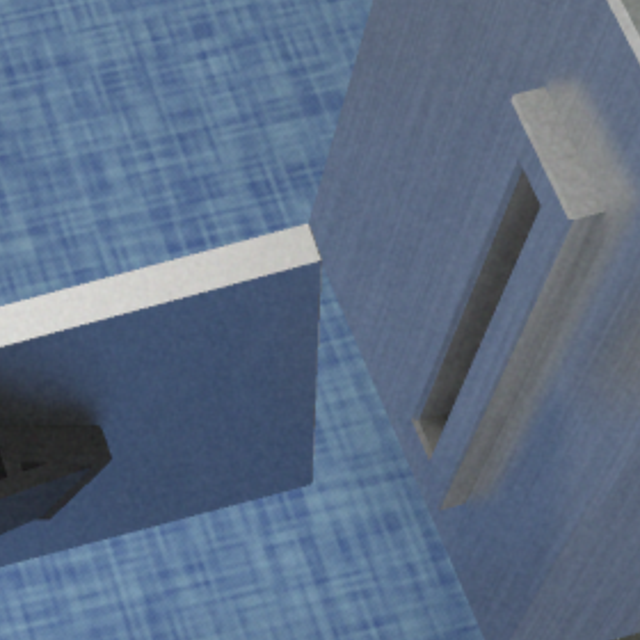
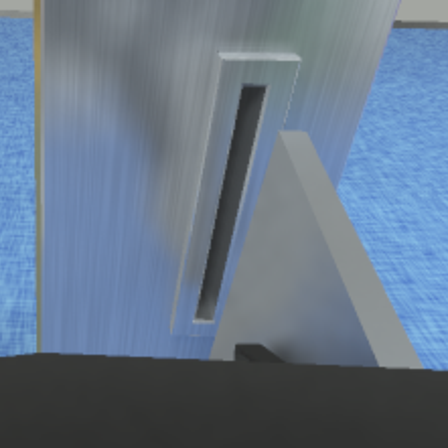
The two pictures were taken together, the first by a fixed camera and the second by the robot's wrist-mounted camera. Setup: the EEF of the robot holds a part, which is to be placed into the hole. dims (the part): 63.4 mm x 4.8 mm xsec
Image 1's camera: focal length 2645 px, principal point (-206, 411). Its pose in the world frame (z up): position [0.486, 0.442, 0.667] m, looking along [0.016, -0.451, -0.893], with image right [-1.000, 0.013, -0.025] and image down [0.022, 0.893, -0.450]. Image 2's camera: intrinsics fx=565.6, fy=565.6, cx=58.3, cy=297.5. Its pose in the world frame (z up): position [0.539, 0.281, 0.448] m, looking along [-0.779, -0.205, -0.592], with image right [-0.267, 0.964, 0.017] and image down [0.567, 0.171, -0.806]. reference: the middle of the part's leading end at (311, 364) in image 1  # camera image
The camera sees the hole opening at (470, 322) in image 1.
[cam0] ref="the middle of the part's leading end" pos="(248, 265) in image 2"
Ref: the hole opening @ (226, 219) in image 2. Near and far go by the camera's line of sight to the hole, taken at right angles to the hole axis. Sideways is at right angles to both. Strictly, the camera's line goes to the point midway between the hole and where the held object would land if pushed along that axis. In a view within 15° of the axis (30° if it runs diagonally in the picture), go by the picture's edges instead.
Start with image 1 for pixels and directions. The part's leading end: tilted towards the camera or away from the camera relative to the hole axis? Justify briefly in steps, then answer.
Leading end at (311, 364)
20 mm back along its center line: (151, 407)
If it were straight, that would be at (155, 406)
The difference has a component of 5.8 px away from the camera
At about 1.92 px/mm, that's 5.8 / 1.92 = 3.0 mm
Its rear end leans asin(3.0 / 20) = 9° that way, so its leading end points towards the camera
Answer: towards
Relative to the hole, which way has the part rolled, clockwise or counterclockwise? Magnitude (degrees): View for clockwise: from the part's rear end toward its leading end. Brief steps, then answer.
Across its leading end, its midline runs from (305, 347) to (317, 382)
Matched to the hole, that would run from (305, 347) to (317, 382)
So it's rolled about 0°
Answer: 0°
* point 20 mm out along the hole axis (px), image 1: (315, 364)
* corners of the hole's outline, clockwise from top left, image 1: (519, 166), (537, 204), (428, 454), (413, 421)
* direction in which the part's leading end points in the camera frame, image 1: [0.96, -0.26, -0.05]
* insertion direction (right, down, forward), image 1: [0.96, -0.25, 0.10]
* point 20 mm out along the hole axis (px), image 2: (247, 264)
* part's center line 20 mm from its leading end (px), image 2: (265, 333)
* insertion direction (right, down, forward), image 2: [0.01, -0.59, 0.81]
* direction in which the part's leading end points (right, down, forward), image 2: [0.07, -0.70, 0.71]
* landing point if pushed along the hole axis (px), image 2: (226, 219)
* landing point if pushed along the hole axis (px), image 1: (470, 322)
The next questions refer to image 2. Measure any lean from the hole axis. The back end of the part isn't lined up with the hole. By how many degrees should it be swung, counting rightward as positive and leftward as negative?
+7°
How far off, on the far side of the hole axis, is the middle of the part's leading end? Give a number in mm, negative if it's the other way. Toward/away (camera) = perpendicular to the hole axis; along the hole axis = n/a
0.0
